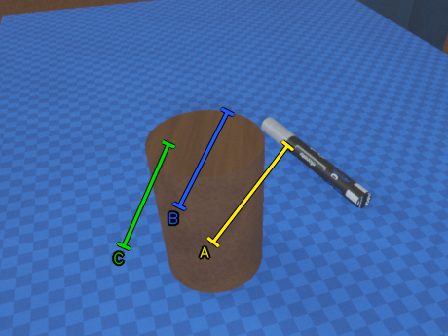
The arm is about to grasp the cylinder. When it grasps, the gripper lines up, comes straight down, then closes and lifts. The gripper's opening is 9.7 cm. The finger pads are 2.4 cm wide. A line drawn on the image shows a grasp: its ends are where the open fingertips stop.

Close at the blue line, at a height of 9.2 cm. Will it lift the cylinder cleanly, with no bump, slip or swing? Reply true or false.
true
